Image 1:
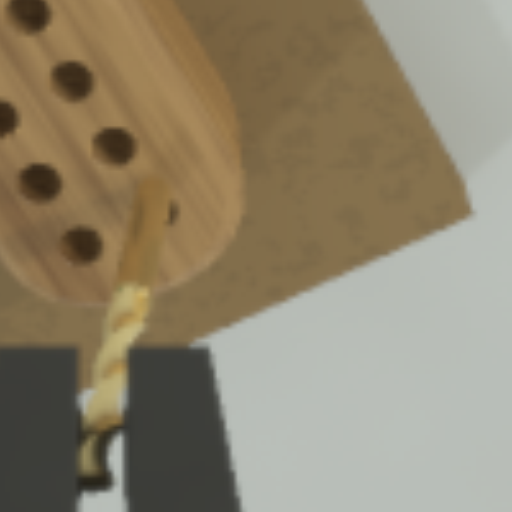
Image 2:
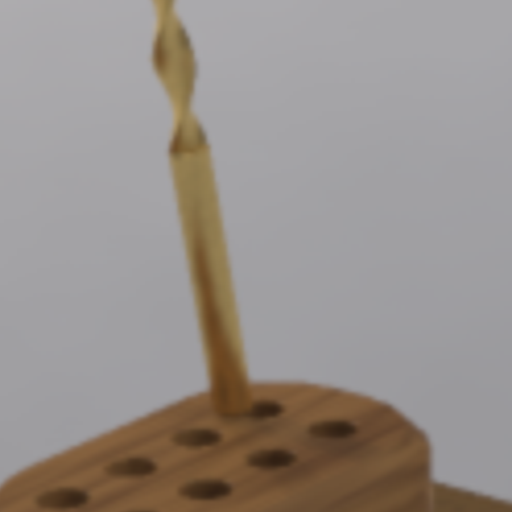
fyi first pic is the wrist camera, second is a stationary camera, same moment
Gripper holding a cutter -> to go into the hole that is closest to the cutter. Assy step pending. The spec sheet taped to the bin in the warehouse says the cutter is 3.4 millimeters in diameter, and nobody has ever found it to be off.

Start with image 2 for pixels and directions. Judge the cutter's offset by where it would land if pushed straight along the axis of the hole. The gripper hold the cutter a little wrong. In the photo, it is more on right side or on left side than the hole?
Left side

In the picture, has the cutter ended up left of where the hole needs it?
Yes

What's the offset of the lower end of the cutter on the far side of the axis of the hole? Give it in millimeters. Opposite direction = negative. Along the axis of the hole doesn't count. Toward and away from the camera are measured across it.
-1

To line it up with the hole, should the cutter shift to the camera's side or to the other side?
the other side

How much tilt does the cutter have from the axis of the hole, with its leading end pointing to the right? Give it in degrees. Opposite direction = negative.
7

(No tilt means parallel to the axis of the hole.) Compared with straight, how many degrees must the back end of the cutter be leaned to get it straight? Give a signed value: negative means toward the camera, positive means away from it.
+9°

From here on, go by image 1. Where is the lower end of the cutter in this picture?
(154, 192)

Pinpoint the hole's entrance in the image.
(154, 211)

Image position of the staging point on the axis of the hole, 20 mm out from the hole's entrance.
(159, 336)

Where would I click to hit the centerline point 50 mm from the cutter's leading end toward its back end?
(97, 456)

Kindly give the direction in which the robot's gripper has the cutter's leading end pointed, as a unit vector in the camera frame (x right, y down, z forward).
[0.10, -0.36, 0.93]

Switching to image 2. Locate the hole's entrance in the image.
(259, 408)

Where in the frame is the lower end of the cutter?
(233, 408)

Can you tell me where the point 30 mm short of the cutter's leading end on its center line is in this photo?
(176, 79)

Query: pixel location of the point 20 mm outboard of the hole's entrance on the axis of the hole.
(251, 178)

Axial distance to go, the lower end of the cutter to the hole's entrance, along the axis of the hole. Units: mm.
0 mm

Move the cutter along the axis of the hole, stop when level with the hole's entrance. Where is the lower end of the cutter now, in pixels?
(233, 413)

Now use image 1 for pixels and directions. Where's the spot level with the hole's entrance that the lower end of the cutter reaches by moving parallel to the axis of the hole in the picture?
(154, 190)

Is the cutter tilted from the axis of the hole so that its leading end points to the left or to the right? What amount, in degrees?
right, 5°

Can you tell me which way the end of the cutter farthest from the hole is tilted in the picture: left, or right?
Left
